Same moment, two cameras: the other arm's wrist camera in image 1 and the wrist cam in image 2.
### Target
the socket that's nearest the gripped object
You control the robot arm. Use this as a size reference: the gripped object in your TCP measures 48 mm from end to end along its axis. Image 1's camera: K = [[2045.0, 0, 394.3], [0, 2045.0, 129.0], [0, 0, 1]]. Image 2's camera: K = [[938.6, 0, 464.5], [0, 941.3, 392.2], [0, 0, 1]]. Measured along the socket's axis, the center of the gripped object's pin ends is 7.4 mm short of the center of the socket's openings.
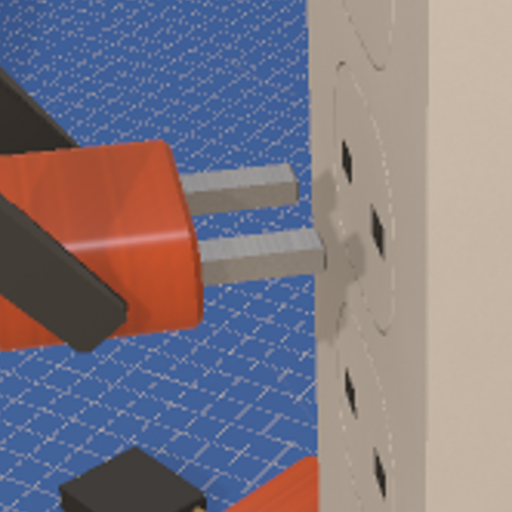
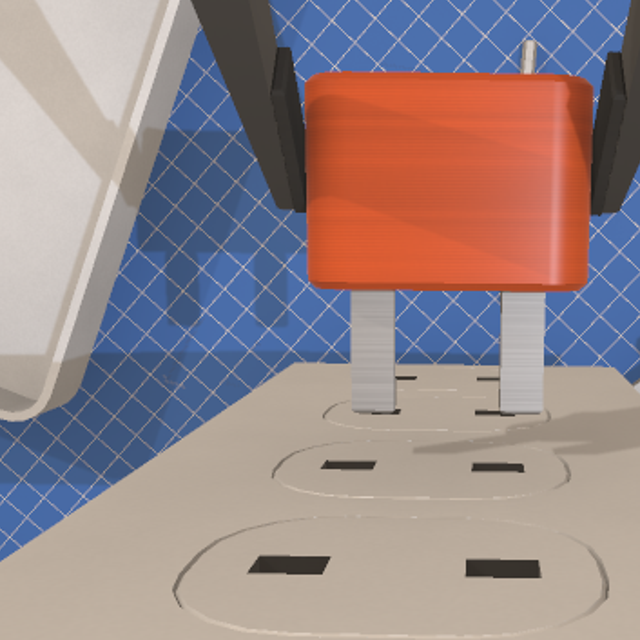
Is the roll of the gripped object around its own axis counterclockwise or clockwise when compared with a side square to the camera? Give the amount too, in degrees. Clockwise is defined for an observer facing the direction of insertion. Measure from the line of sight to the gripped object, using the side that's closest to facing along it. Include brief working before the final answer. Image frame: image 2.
Across its tip, its midline runs from [353, 411] to [541, 412]
Square to the camera, that would run from [352, 411] to [541, 412]
So it's rolled about 0°
Answer: 0°
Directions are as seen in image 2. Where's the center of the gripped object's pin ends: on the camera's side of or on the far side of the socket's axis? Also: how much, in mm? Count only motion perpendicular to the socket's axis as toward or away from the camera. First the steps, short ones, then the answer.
Image 2: tip at [447, 411], socket at [423, 466]
Image 1: tip at [308, 215], socket at [361, 196]
Let g be the gap along the axis, d the offset away from image 2's camera, and s the offset to the right in image 2
s ≈ 3.5 mm
In image 2 it looks 8.2 mm out along the axis: 0.97 g + 0.24 d = 8.2
In image 1 it looks 2.0 mm across the axis (down is positive): 0.9 d - 0.45 s = 2.0
Solving: g = 7.5 mm, d = 4.0 mm
Answer: Far side, 4.0 mm
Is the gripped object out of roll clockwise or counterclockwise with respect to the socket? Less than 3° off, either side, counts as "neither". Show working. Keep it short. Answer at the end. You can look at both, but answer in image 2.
Across its tip, its midline runs from [353, 411] to [541, 412]
Matched to the socket, that would run from [353, 410] to [541, 413]
So it's rolled about 2° counterclockwise
Answer: neither
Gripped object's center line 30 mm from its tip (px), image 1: [106, 238]
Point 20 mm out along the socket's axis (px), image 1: [227, 211]
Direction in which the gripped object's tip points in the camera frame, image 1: [0.98, -0.10, 0.19]
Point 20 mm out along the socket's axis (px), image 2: [423, 330]
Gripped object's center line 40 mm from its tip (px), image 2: [449, 136]
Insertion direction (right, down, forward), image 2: [-0.01, 0.99, 0.17]
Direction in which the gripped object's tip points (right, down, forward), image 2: [-0.01, 0.99, 0.17]
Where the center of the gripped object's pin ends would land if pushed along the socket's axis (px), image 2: [446, 459]
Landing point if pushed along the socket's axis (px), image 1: [357, 209]
